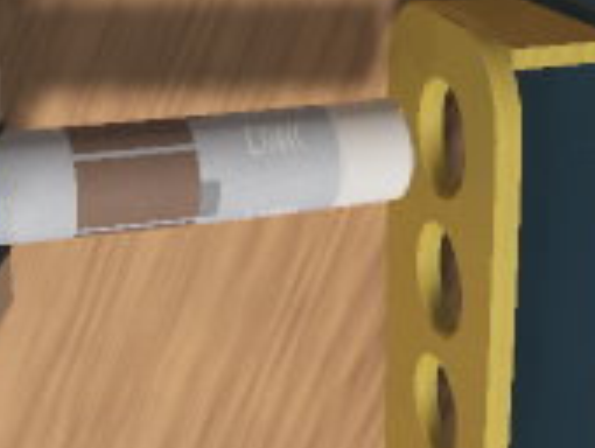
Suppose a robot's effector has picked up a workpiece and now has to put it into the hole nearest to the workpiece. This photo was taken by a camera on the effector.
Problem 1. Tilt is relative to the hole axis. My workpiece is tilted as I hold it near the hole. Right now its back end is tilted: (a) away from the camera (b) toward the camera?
b

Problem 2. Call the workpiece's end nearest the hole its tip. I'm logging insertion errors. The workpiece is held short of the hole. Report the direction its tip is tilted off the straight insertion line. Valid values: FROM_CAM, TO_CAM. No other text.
FROM_CAM

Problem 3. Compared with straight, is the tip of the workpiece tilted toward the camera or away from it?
The tip is tilted 6° away from the camera.
